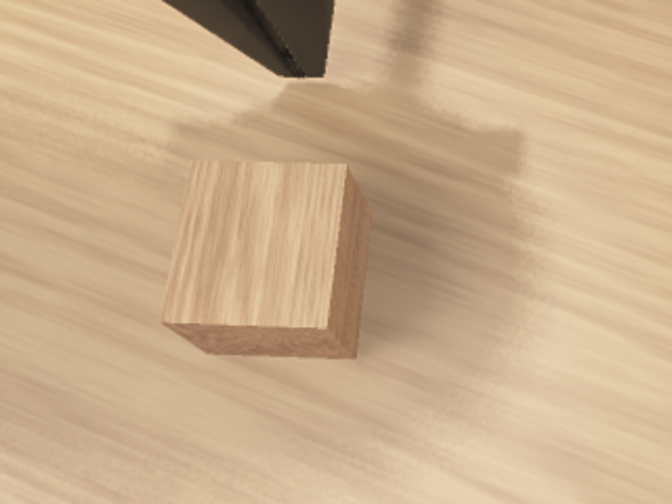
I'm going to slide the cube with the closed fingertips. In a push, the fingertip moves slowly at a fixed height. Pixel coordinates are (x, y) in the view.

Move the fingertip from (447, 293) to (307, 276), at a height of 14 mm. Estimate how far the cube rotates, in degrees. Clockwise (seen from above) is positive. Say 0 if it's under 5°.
0
